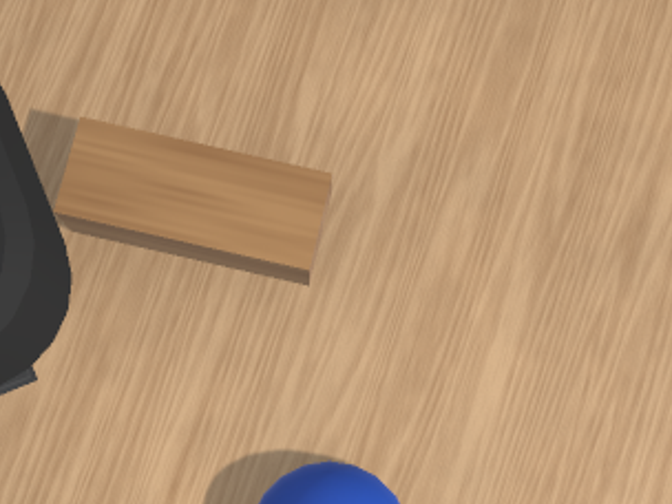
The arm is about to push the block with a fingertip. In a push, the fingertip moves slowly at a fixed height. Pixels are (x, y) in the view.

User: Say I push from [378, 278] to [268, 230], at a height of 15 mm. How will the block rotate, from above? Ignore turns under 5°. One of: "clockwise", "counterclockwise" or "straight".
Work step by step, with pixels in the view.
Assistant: In the view, it goes mostly left.
The center of mass is at [198, 203]. Projected to the push's height, it's at [195, 198].
The push's line passes through the center of mass.
Pushing left, through the center of mass, slides it with almost no turn.
Answer: straight
